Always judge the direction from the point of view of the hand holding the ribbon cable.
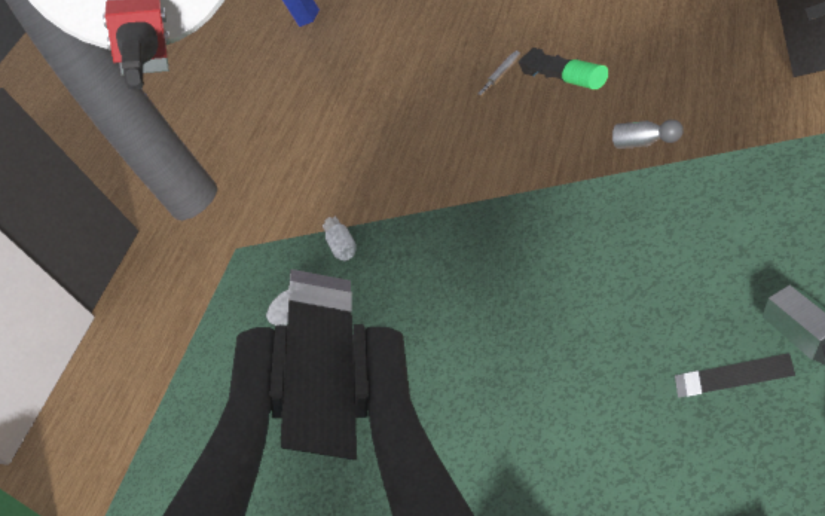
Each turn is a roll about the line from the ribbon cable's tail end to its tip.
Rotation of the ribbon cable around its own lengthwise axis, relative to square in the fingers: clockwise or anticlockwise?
Clockwise
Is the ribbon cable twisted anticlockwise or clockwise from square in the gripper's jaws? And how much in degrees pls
Clockwise, 14 degrees
